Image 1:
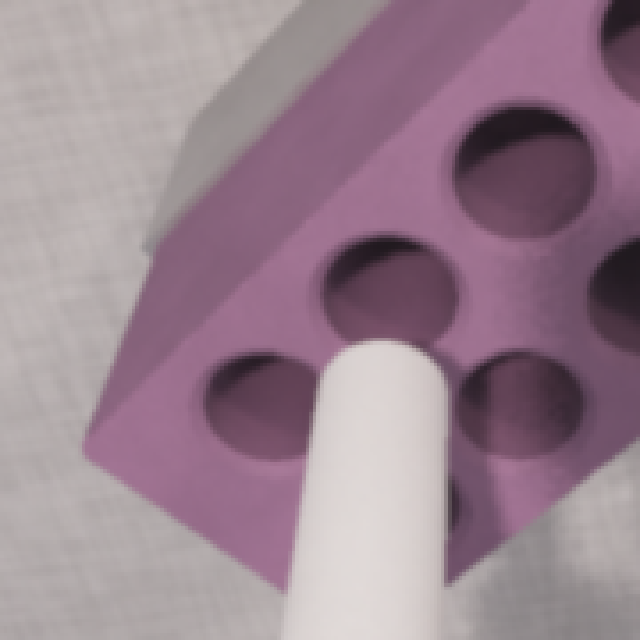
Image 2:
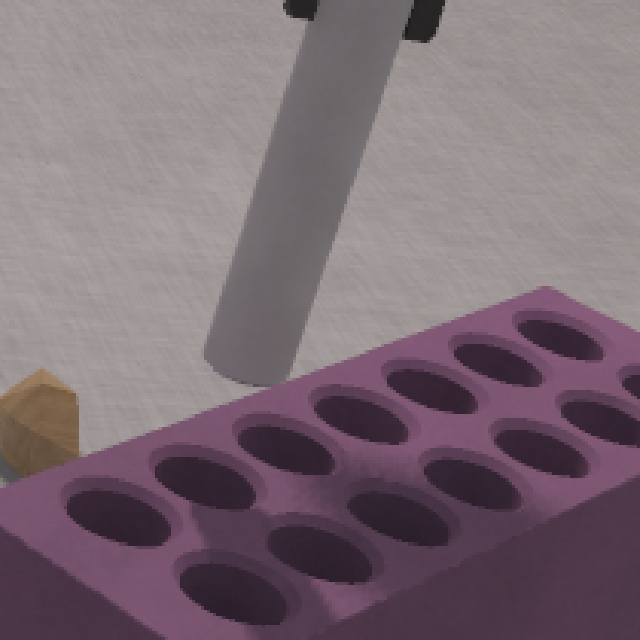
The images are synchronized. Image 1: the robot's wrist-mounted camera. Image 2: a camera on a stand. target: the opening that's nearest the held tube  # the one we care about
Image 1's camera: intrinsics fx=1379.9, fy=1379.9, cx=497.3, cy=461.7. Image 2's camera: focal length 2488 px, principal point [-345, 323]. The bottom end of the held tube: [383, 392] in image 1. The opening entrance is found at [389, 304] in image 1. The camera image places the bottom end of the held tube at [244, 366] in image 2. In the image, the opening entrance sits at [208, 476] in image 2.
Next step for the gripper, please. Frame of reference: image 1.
It's lined up and straight, so slide it straight in.
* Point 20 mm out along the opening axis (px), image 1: [383, 373]
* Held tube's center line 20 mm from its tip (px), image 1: [376, 477]
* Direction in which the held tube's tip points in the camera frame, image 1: [-0.02, -0.59, 0.81]
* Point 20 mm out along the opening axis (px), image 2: [234, 395]
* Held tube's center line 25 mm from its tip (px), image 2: [278, 260]
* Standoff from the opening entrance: 26 mm
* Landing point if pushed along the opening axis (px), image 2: [209, 474]
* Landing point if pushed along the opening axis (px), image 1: [391, 299]
